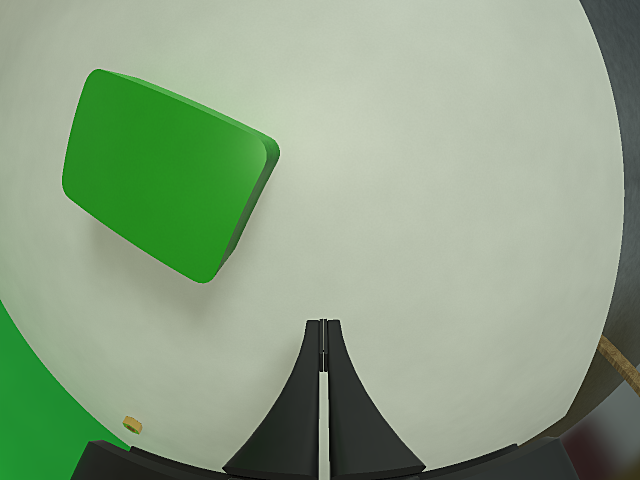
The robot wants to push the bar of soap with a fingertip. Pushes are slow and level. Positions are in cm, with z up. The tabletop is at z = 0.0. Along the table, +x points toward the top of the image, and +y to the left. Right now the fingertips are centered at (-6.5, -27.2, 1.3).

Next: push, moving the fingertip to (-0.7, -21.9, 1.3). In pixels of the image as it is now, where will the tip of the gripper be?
(180, 192)

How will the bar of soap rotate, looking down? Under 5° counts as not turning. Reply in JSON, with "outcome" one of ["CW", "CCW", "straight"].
{"outcome": "straight"}

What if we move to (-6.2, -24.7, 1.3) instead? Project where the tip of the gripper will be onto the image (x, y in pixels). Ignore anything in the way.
(265, 320)

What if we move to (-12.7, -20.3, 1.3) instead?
(209, 396)

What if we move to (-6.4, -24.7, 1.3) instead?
(265, 323)

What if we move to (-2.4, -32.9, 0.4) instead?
(459, 228)
